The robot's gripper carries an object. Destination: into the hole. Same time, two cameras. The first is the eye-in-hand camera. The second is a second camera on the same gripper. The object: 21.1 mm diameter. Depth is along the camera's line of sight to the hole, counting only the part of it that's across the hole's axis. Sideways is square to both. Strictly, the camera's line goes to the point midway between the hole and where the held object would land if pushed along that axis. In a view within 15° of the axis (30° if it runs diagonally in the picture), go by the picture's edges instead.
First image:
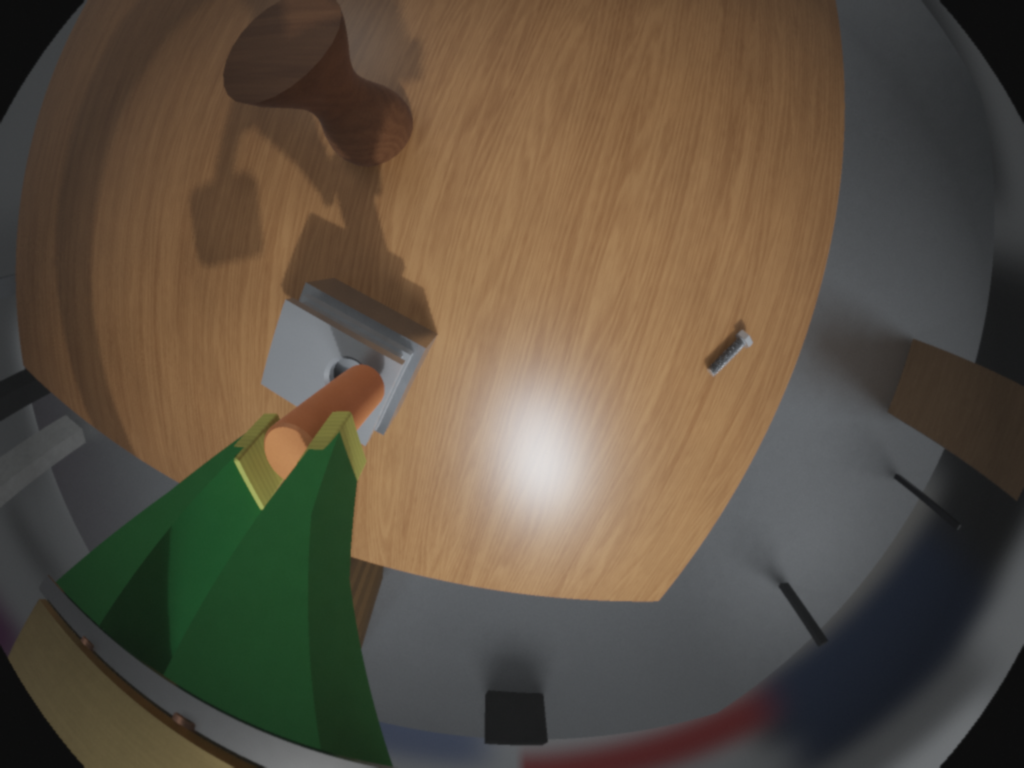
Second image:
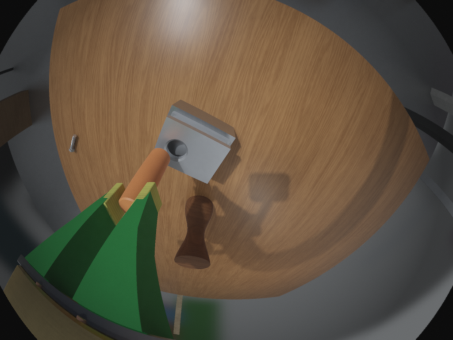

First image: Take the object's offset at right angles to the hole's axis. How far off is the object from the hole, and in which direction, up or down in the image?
0.9 mm up
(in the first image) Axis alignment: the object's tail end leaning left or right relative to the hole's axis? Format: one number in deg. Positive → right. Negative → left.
1
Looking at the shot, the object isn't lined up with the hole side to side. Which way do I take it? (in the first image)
Left
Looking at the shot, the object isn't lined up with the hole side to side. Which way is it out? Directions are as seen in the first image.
Right
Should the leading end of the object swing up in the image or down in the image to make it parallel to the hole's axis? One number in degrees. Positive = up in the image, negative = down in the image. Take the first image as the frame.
2
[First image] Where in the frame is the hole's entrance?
[346, 381]
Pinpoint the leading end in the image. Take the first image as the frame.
[363, 386]
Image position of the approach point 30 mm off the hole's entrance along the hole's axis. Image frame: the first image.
[319, 404]
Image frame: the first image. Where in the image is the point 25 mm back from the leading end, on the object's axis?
[342, 406]
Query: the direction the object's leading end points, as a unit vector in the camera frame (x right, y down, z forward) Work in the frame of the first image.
[-0.04, -0.30, 0.95]
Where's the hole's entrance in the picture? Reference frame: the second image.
[175, 150]
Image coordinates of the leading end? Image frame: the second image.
[160, 156]
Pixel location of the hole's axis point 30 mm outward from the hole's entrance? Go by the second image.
[167, 166]
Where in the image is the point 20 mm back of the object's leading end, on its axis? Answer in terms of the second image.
[153, 168]
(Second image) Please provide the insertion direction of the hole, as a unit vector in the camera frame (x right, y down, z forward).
[-0.02, -0.56, 0.83]
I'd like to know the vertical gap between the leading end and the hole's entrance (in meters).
0.0105
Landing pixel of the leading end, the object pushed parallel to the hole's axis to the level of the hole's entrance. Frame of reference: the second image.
[163, 151]
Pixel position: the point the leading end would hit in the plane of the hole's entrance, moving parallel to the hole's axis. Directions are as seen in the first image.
[371, 379]
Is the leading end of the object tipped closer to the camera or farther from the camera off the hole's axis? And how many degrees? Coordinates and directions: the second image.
2 degrees closer
